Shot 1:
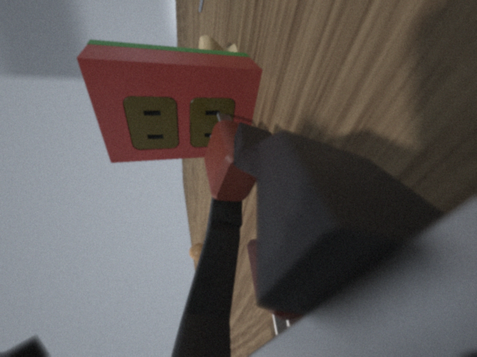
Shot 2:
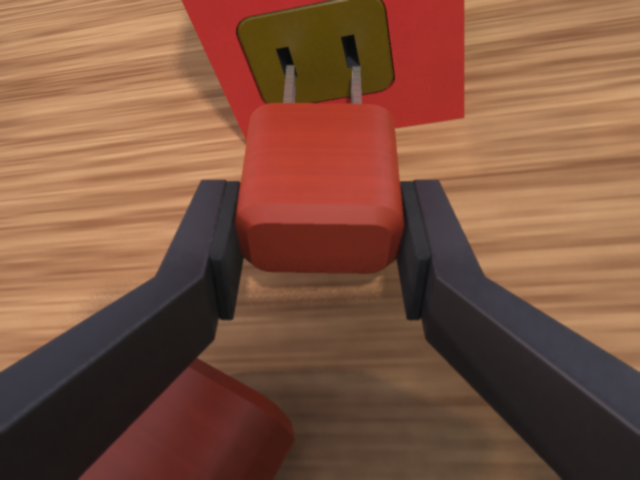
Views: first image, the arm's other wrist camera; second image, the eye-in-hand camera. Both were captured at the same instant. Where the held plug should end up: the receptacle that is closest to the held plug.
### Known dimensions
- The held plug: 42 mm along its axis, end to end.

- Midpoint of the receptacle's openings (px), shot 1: (212, 124)
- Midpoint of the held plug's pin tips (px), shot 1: (219, 126)
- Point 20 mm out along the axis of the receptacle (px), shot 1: (220, 146)
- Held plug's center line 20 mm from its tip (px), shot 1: (227, 148)
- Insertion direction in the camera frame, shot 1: [-0.27, -0.68, 0.68]
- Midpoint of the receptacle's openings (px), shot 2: (318, 57)
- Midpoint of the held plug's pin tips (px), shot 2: (323, 78)
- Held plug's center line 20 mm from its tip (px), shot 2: (321, 149)
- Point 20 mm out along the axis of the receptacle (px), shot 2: (317, 130)
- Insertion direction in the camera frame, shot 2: [0.01, -0.82, 0.57]
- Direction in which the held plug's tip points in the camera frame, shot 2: [0.02, -0.80, 0.60]
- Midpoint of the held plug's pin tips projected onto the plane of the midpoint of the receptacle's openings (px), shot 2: (323, 71)
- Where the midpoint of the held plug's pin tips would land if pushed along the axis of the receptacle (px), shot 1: (218, 124)
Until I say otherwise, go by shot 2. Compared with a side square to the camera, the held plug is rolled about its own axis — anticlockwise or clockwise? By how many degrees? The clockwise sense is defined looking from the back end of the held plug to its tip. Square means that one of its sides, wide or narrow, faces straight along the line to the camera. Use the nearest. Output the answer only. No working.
1° anticlockwise
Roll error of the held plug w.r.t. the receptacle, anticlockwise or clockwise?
Clockwise
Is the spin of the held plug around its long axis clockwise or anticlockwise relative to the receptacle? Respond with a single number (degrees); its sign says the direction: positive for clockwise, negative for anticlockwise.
12
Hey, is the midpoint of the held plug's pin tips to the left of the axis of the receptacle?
No
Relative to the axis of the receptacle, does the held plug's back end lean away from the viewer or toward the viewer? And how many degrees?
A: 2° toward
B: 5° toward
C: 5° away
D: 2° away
A
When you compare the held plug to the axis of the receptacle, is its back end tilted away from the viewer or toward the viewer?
Toward
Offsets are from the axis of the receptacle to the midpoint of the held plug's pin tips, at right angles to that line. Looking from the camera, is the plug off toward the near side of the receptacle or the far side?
Far side
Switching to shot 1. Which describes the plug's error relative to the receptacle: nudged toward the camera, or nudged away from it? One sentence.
It's nudged away from the camera.
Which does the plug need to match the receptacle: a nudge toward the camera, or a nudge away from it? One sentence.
It needs a nudge toward the camera.
